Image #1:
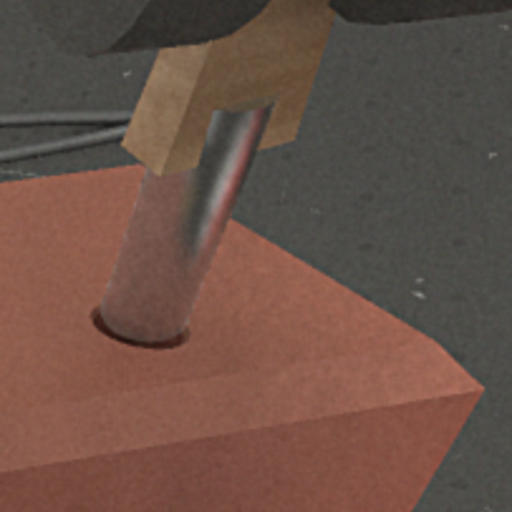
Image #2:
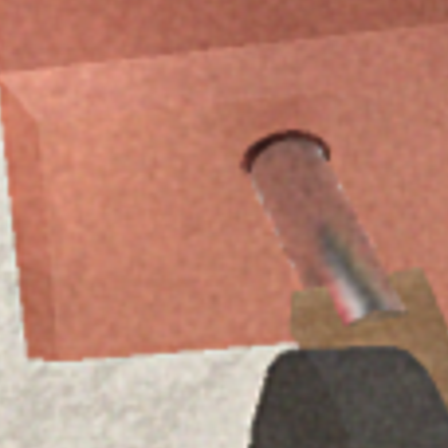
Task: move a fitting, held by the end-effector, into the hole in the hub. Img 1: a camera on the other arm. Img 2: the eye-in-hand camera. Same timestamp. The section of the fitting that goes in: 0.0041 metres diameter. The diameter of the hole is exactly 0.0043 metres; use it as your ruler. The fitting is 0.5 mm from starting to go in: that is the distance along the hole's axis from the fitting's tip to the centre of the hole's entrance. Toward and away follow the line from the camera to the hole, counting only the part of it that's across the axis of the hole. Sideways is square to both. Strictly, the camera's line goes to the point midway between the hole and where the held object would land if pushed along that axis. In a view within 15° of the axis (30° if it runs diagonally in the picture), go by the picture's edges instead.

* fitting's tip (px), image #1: [142, 316]
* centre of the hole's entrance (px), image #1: [139, 325]
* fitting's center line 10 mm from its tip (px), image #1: [199, 160]
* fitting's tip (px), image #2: [286, 167]
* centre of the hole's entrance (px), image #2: [284, 160]
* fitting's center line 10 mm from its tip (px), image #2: [348, 287]
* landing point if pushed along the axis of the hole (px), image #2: [284, 160]
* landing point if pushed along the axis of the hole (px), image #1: [139, 324]
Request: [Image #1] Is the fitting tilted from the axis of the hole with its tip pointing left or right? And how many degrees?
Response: 0°
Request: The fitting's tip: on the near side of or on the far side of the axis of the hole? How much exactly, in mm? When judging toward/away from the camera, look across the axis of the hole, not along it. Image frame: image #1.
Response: 0.0 mm
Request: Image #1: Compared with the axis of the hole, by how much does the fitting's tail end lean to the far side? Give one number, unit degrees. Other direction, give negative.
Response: -12
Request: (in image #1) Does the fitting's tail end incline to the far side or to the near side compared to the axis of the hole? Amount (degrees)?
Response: 12° to the near side
